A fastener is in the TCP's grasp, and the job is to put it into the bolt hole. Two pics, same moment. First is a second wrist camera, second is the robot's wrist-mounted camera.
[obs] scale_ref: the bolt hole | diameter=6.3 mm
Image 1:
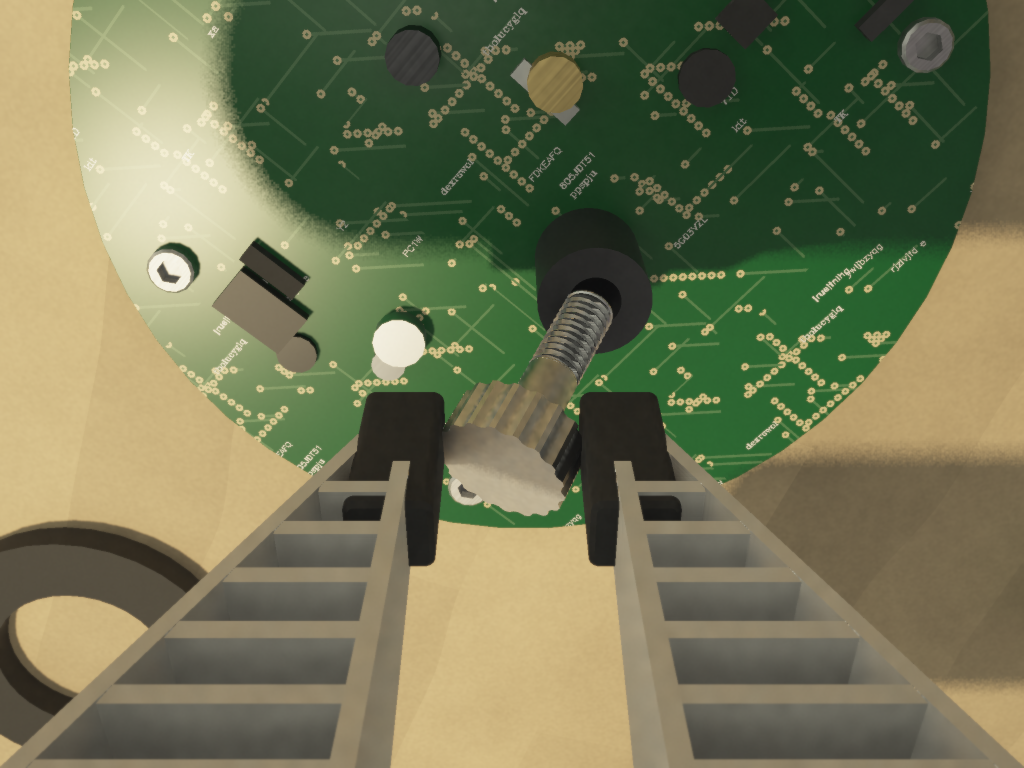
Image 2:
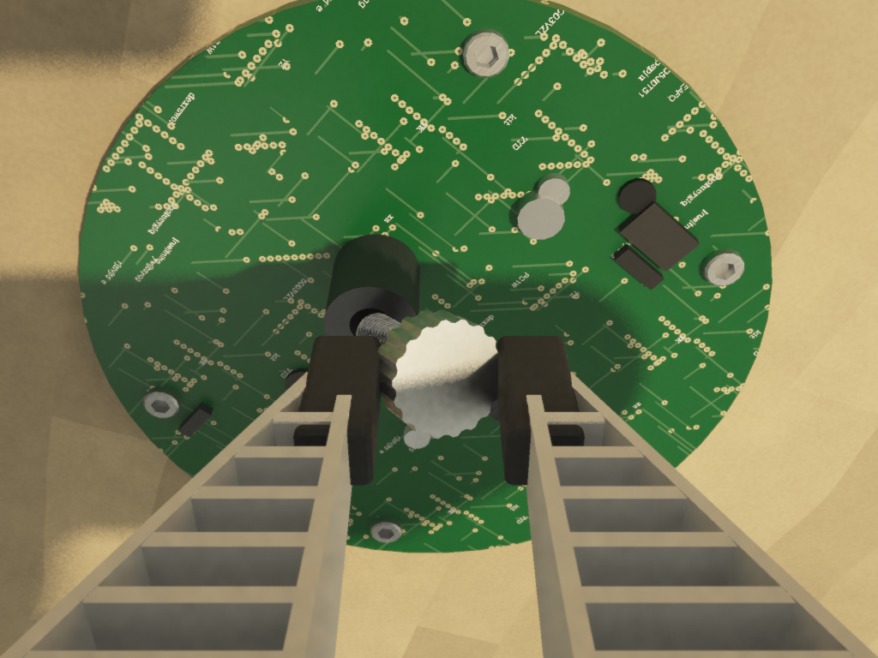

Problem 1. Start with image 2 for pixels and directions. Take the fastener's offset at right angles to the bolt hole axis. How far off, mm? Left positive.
-1 mm

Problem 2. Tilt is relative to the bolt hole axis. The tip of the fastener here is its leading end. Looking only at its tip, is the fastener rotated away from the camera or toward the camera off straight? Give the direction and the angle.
Away from the camera, 26°

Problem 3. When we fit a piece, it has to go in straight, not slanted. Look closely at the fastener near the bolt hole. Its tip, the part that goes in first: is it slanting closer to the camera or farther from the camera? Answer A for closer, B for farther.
B

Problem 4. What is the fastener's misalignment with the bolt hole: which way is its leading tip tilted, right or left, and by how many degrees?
Left, 21 degrees
